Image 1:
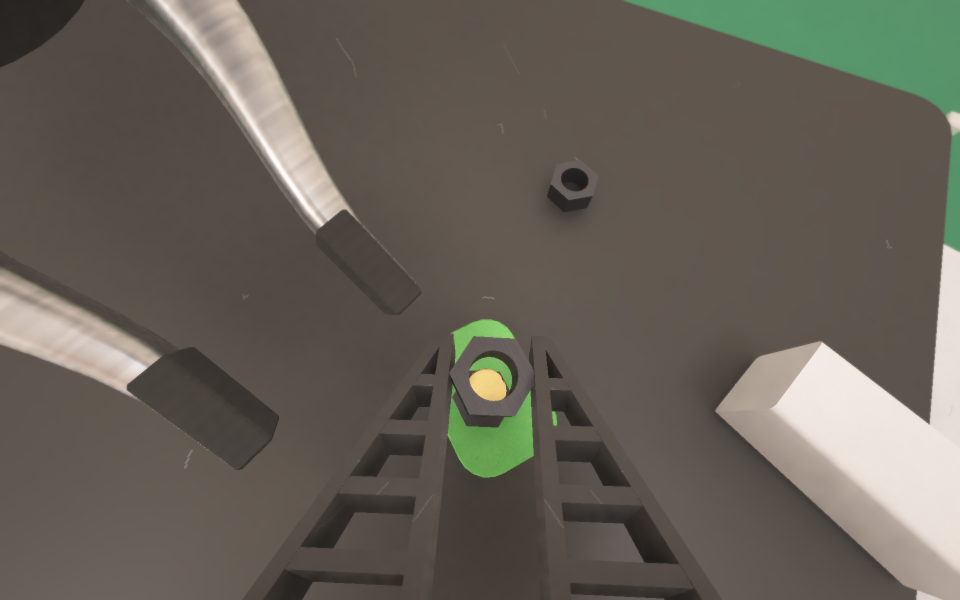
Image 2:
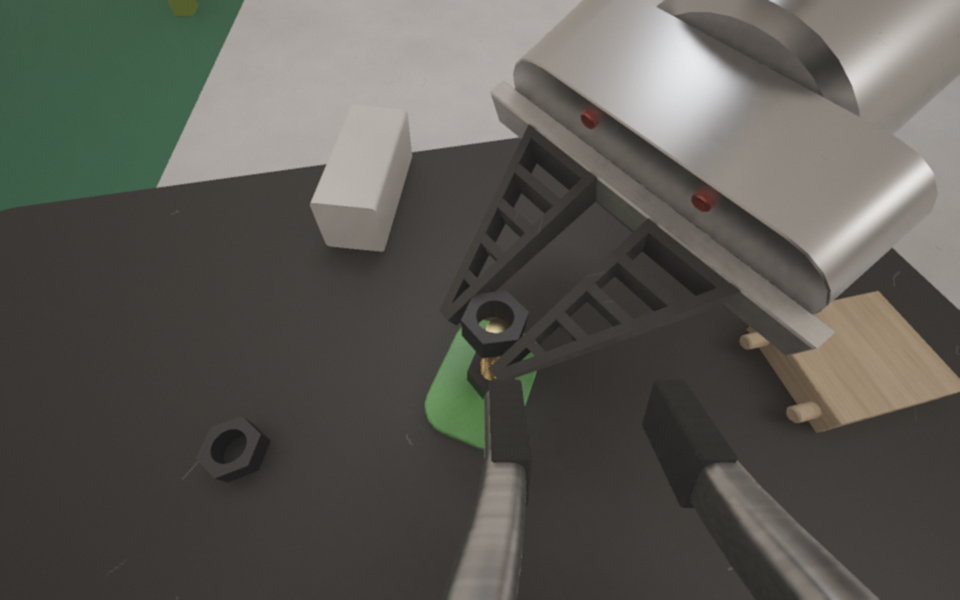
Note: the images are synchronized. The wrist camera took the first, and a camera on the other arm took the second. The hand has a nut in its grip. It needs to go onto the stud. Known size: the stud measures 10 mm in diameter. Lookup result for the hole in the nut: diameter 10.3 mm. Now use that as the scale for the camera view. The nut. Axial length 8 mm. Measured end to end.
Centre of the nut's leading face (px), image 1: [489, 379]
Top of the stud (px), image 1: [485, 389]
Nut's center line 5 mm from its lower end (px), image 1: [491, 377]
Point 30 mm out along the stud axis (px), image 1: [489, 371]
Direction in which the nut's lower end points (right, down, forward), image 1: [-0.08, 0.30, 0.95]
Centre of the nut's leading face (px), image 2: [493, 332]
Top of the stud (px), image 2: [501, 331]
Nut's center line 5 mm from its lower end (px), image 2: [494, 322]
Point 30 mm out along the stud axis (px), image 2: [514, 268]
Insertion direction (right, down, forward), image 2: [-0.05, 0.54, 0.84]
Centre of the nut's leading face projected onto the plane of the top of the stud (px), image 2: [493, 333]
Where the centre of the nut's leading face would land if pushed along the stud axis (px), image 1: [489, 379]
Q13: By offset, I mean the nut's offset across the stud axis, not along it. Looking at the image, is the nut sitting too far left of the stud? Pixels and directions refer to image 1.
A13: No
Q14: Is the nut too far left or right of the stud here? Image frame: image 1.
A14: right
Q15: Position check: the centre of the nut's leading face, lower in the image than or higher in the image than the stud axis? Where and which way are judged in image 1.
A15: Higher
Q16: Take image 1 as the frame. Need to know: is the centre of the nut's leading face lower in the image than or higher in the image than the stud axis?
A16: Higher
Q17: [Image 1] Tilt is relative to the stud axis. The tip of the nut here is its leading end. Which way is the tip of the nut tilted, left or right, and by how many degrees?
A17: Left, 4 degrees
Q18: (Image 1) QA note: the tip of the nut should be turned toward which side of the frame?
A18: Right
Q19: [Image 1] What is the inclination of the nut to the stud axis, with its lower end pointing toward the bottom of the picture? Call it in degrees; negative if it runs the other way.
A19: -1
